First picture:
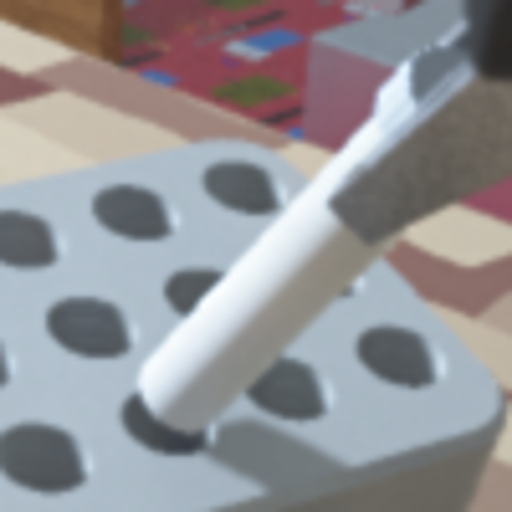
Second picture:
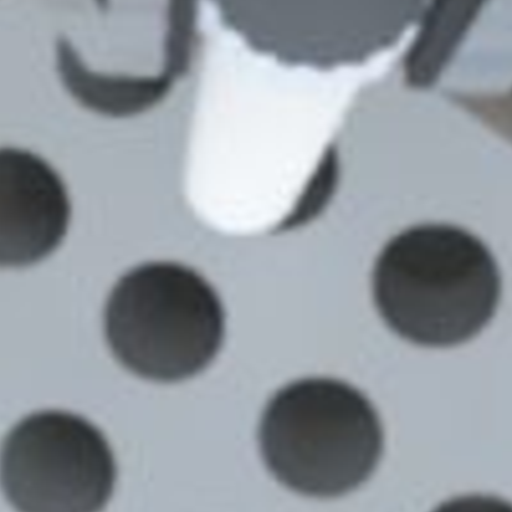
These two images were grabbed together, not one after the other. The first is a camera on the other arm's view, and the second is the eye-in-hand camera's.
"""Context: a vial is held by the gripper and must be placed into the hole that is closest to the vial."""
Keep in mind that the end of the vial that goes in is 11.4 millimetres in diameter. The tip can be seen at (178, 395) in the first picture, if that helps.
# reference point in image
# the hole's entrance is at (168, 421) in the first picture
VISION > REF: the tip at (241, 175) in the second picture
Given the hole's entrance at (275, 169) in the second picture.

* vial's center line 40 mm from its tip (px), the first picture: (328, 239)
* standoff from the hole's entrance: 2.0 mm
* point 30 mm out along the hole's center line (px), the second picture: (243, 220)

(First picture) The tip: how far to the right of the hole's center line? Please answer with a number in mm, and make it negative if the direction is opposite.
+0.2

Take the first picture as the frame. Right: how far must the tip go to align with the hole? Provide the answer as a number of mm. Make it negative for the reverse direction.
-0.2
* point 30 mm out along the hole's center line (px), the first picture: (222, 243)
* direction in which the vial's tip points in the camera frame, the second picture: [-0.01, 0.23, 0.97]

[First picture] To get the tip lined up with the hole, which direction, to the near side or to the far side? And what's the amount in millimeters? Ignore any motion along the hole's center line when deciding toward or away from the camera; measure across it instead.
near side, 3.2 mm

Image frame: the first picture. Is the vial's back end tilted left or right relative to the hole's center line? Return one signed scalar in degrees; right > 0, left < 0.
+16.8
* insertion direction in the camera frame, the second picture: [0.16, -0.09, 0.98]
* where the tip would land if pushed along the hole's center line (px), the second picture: (243, 172)

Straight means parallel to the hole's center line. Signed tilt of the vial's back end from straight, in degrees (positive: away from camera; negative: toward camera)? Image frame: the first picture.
-13.3°

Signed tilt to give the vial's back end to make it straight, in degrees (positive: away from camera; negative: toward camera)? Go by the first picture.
+13.3°
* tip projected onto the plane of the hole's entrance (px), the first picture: (174, 407)
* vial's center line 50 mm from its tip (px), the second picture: (287, 42)

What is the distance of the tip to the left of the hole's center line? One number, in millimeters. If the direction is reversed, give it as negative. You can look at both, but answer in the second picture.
+3.1
